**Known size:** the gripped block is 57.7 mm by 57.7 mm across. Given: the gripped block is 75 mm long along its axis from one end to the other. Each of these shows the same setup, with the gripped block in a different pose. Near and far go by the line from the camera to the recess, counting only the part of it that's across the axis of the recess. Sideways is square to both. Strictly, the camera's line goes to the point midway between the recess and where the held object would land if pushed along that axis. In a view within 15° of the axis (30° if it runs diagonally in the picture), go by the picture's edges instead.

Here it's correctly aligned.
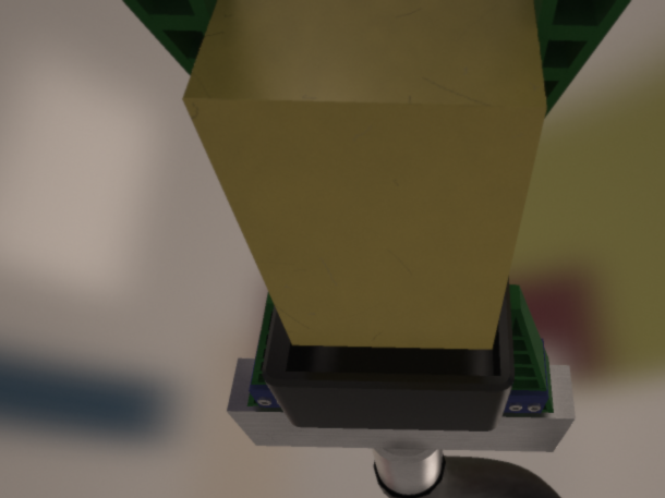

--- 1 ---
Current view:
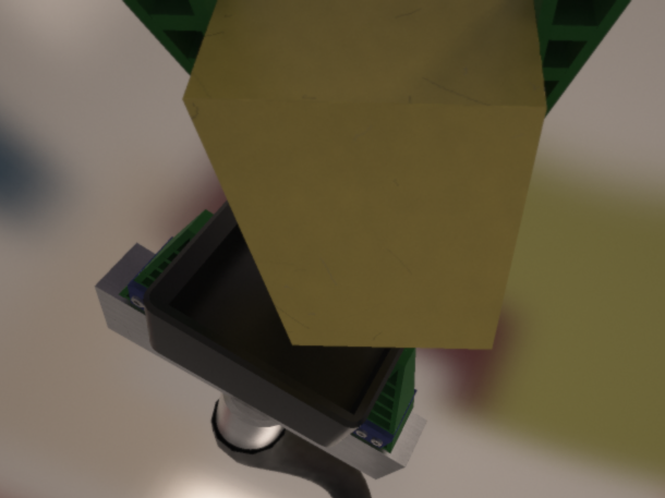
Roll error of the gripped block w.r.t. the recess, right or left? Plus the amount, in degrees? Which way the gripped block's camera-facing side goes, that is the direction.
right, 22°

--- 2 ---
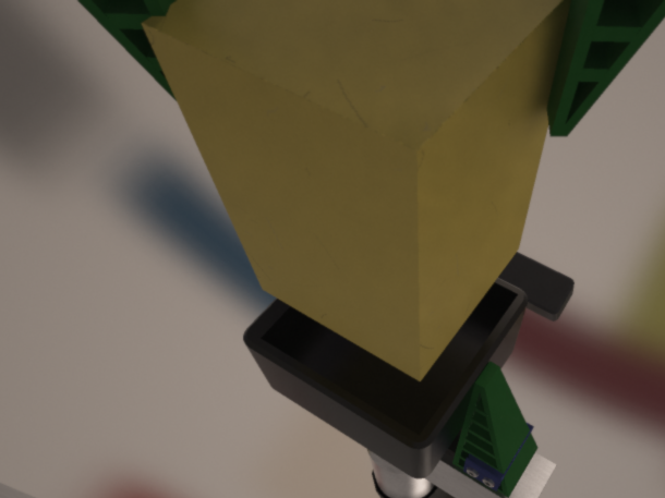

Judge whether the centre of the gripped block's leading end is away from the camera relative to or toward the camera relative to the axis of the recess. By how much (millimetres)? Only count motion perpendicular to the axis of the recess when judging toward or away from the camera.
away, 1.8 mm

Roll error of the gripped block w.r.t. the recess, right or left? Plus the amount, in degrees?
0°

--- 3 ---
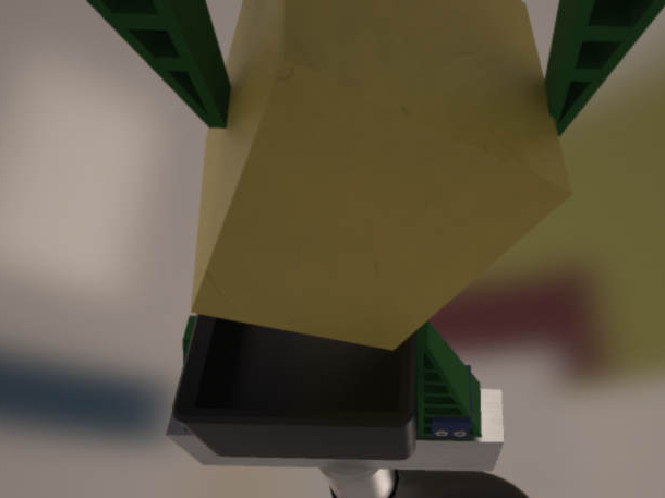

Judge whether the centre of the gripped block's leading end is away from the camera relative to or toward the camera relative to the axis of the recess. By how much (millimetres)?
away, 6.4 mm

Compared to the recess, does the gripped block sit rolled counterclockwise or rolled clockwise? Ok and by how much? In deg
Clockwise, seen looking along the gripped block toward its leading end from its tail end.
counterclockwise, 8°

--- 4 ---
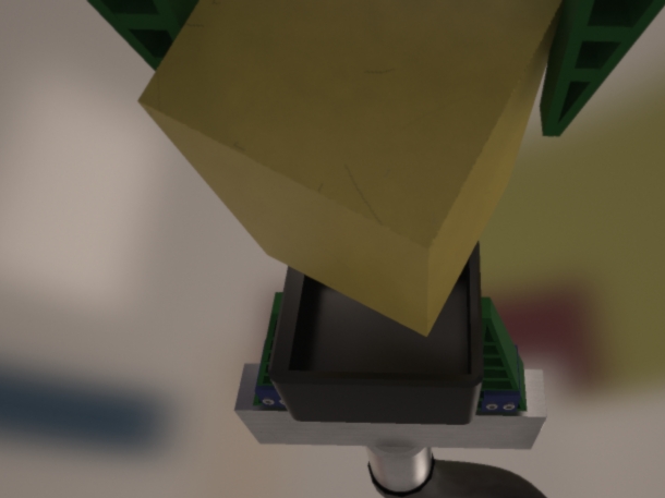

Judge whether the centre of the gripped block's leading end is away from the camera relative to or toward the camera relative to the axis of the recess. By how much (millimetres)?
away, 3.5 mm

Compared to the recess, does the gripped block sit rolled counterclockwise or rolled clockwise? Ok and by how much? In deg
clockwise, 26°
